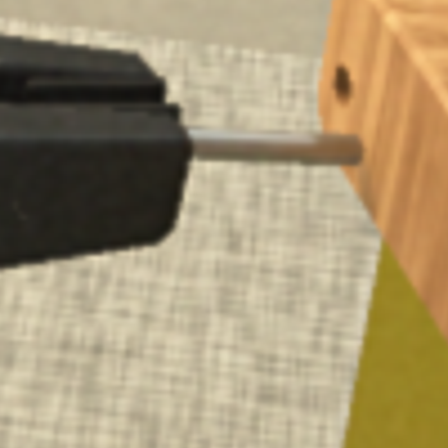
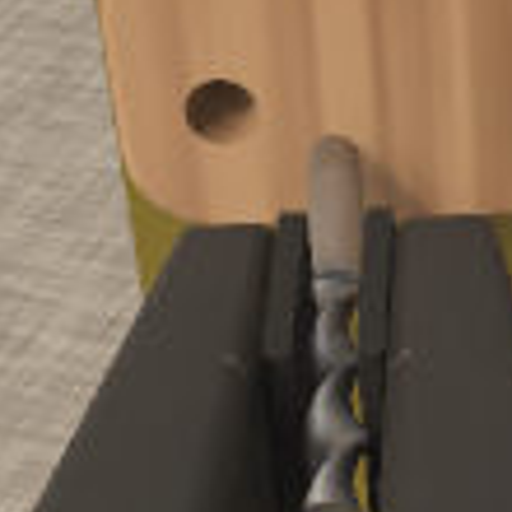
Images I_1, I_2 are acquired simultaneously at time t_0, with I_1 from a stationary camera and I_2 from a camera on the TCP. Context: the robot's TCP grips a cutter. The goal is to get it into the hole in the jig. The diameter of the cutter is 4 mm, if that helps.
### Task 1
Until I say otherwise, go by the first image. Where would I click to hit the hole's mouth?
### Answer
[342, 86]
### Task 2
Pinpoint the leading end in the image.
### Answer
[357, 150]
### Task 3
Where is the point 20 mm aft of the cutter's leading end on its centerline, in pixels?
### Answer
[210, 143]
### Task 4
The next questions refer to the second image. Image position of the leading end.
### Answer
[334, 157]
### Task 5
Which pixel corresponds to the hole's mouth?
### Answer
[221, 112]
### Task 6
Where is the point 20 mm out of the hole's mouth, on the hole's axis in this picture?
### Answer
[198, 262]
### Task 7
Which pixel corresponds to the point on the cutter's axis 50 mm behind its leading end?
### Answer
[338, 483]
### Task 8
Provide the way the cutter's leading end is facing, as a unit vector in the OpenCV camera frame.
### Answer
[-0.06, -0.45, 0.89]
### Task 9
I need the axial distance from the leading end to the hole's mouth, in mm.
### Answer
0.4 mm
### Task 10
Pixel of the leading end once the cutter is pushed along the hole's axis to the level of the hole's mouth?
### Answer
[334, 154]
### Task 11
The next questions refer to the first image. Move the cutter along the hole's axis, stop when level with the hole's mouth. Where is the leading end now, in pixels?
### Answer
[360, 150]
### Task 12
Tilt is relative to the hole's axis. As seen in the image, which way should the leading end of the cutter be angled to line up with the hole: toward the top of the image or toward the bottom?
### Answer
top
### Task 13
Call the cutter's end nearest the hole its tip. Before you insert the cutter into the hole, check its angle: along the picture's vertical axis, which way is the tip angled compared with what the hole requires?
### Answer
Down
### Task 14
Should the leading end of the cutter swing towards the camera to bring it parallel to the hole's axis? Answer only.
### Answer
Yes
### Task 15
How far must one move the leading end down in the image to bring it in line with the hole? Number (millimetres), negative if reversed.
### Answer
-8.0
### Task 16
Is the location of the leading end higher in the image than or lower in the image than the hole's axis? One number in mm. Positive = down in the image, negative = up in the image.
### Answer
+8.0
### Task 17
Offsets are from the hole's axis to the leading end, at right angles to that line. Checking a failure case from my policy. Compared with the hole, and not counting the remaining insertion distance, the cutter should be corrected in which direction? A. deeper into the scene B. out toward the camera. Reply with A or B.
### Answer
A
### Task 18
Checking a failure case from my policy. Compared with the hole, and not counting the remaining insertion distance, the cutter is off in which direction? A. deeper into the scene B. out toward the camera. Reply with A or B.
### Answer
B
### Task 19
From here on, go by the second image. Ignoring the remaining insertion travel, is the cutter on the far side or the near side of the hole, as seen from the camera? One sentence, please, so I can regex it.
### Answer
It is on the far side.
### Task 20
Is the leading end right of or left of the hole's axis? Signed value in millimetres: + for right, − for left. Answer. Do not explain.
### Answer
+8.7
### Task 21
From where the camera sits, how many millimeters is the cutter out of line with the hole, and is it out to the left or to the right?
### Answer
8.7 mm, to the right
